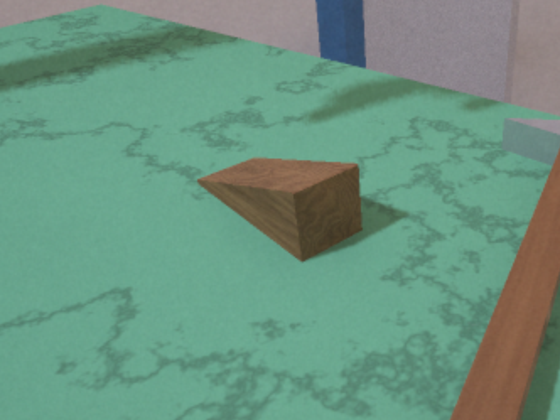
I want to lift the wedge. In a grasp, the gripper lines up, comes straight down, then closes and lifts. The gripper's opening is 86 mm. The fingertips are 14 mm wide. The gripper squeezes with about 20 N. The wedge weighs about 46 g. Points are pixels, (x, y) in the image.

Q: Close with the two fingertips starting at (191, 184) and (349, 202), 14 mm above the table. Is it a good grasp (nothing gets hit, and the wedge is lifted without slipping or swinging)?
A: No.
